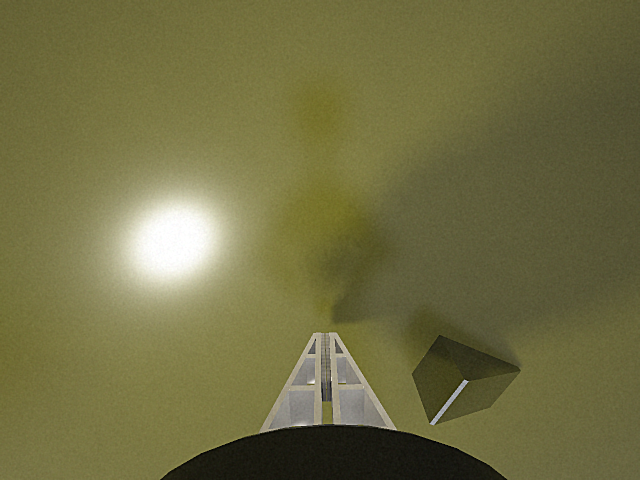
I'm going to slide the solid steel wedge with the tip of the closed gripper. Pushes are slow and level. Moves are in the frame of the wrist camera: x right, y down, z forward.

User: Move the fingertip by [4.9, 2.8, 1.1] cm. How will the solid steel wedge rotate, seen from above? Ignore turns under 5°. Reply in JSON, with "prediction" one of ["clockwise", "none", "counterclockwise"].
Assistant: {"prediction": "counterclockwise"}

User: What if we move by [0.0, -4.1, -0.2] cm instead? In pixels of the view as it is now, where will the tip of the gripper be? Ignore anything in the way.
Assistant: [325, 243]

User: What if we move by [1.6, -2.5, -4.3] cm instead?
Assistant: [384, 299]

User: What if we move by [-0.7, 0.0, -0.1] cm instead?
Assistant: [307, 342]

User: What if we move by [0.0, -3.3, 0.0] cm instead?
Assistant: [325, 261]
